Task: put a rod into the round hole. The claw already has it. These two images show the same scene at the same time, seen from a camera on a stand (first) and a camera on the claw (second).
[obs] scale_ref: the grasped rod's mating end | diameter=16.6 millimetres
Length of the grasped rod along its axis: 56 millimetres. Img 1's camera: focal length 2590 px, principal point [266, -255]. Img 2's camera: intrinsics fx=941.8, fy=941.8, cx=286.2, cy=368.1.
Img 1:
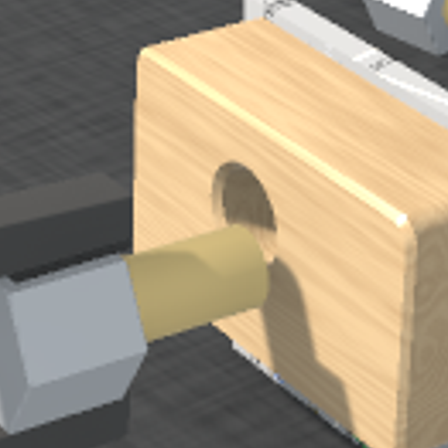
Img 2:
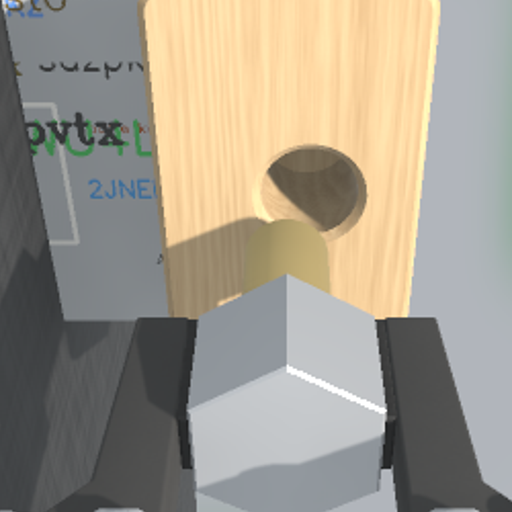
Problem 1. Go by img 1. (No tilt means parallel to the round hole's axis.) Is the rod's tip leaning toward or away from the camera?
It's leaning toward the camera.
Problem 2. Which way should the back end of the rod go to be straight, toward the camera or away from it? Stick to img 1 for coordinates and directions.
Toward the camera, by 2°.
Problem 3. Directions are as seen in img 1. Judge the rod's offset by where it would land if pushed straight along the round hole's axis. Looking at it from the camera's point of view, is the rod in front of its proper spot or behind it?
front
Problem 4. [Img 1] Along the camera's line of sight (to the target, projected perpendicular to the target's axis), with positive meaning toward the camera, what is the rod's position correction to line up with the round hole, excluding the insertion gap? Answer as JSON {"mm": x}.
{"mm": -5.4}
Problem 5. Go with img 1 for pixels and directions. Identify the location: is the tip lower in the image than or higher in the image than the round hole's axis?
lower
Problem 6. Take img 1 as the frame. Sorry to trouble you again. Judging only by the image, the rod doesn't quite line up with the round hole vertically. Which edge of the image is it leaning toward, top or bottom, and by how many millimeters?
Bottom, 9.2 mm
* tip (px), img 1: [245, 266]
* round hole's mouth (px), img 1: [243, 217]
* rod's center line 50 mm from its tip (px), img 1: [16, 334]
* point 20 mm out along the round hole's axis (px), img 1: [158, 243]
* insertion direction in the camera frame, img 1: [0.81, -0.15, 0.56]
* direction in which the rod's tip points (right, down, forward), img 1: [0.83, -0.14, 0.53]
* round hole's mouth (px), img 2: [309, 196]
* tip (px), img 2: [286, 255]
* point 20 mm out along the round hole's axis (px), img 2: [311, 254]
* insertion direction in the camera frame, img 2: [0.00, -0.65, 0.76]
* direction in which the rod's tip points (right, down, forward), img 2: [0.00, -0.63, 0.78]
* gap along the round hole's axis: 0.0062 m
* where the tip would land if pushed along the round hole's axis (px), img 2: [286, 238]
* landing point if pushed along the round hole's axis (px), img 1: [271, 257]
